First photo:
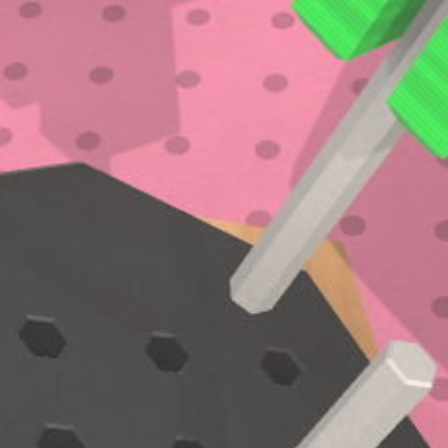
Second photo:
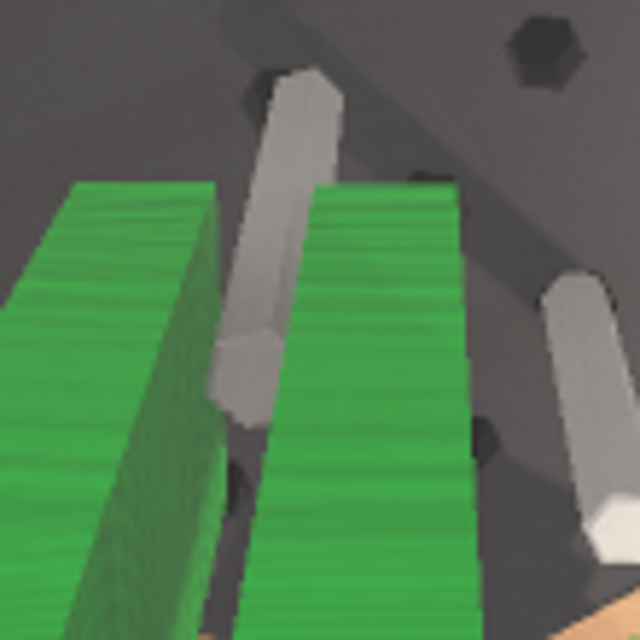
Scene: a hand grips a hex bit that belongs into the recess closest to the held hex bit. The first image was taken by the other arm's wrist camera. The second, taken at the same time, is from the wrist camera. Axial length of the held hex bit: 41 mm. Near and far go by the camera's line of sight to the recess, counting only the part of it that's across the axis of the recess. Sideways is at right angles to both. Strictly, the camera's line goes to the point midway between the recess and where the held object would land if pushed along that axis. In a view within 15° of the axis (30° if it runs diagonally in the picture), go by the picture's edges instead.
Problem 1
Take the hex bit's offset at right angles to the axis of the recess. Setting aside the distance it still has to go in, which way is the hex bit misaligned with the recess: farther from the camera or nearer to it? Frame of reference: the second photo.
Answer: Nearer
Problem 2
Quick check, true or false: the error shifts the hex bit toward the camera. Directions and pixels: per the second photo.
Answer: True
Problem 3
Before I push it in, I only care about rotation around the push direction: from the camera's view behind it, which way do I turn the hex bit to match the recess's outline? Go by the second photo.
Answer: Clockwise
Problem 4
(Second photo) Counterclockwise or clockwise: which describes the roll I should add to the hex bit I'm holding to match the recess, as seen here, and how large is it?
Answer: Clockwise, 21°.
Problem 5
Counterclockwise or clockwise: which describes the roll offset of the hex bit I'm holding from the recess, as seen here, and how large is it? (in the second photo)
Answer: Counterclockwise, 21°.
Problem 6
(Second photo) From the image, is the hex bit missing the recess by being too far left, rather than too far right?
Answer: No
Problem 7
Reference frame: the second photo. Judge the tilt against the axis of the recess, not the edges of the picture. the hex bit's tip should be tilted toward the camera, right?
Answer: no
